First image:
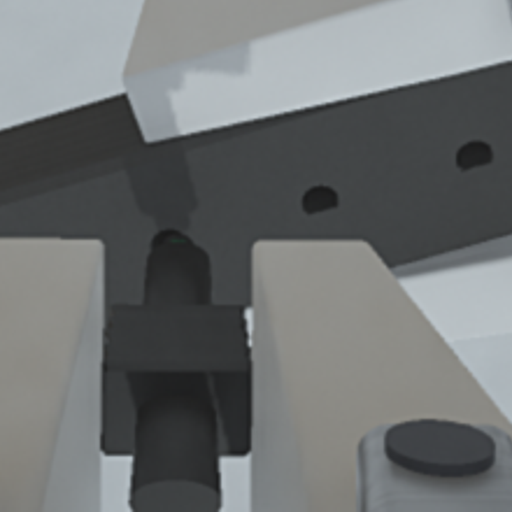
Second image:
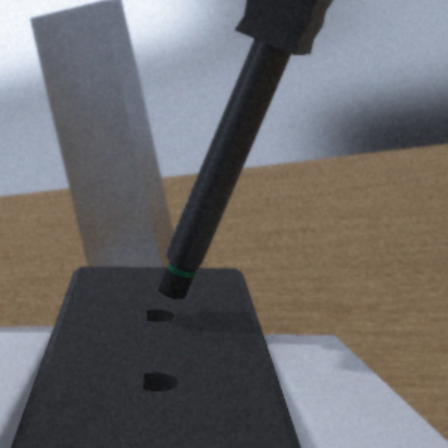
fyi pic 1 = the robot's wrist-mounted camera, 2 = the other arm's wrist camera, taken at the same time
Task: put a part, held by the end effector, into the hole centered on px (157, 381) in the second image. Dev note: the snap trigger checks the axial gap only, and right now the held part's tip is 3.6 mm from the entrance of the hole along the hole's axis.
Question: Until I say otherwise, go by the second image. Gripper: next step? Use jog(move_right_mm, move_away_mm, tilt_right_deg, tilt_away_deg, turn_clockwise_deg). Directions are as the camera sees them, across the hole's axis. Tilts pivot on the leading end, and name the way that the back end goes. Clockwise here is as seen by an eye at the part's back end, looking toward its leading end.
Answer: jog(-1.3, -16.9, -21, 6, -19)
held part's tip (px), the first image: (178, 250)
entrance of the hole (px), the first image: (320, 201)
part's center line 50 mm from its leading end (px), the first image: (176, 424)
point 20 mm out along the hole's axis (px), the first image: (343, 314)
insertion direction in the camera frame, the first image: [-0.03, -0.37, 0.93]
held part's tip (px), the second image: (170, 291)
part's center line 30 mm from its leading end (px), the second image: (266, 60)
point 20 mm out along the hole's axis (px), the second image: (159, 184)
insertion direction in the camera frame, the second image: [-0.01, 0.99, 0.12]
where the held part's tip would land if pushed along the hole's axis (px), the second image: (169, 320)
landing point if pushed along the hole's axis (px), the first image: (178, 231)
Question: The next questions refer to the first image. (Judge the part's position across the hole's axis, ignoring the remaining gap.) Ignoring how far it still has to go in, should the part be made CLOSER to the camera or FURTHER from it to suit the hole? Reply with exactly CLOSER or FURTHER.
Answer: CLOSER
